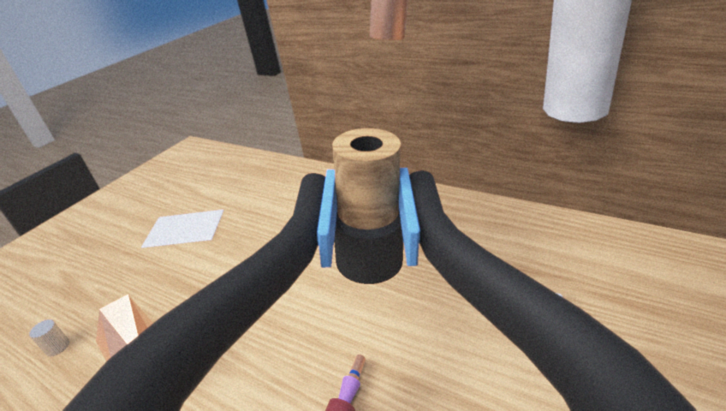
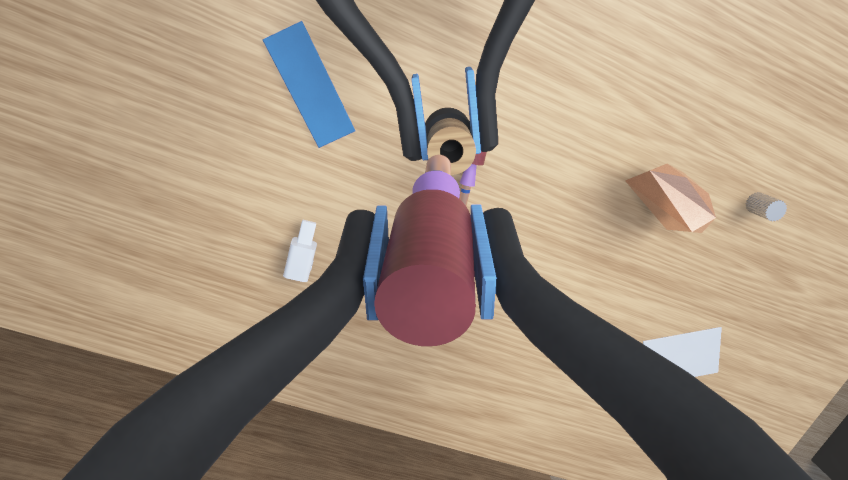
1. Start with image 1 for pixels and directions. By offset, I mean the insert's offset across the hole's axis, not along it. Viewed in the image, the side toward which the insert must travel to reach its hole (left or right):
Left

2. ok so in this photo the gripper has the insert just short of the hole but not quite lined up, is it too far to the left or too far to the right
too far to the right

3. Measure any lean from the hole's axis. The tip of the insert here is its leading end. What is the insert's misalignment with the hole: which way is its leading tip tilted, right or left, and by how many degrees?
Left, 4 degrees

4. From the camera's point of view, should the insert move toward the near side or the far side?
Toward the far side.

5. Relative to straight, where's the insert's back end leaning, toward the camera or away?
It's leaning away from the camera.

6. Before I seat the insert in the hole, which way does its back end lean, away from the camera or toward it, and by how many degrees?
Away from the camera, by 8 degrees.
